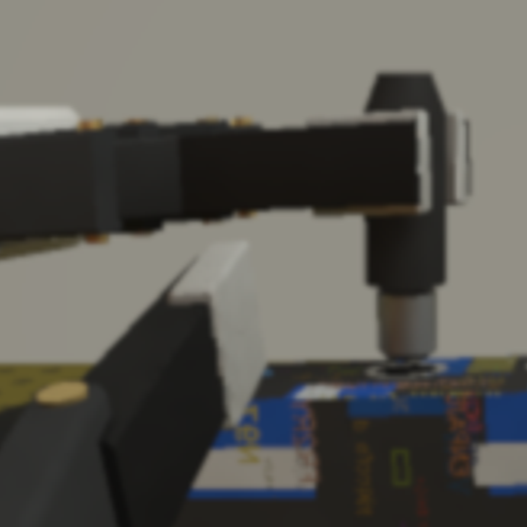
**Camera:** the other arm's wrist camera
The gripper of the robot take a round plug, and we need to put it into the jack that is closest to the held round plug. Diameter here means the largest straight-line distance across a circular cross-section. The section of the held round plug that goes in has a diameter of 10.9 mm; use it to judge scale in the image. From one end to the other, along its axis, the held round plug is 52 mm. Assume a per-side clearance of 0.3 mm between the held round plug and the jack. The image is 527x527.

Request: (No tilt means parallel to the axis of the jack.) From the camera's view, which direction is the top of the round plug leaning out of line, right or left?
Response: Right

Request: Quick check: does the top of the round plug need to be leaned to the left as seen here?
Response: Yes.

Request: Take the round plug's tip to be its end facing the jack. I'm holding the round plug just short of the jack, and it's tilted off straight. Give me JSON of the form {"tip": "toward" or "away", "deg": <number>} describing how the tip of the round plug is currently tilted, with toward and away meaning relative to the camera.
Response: {"tip": "away", "deg": 5}
